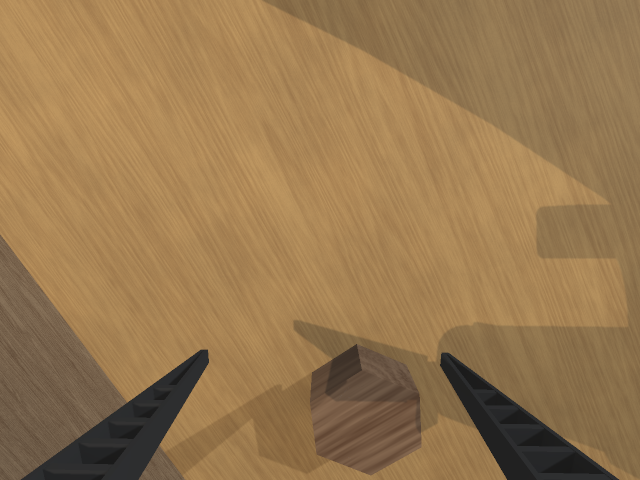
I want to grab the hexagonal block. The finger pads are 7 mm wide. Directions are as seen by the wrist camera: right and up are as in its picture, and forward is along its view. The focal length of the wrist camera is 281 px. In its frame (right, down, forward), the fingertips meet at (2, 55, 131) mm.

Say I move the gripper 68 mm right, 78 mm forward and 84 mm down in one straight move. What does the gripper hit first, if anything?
The hexagonal block
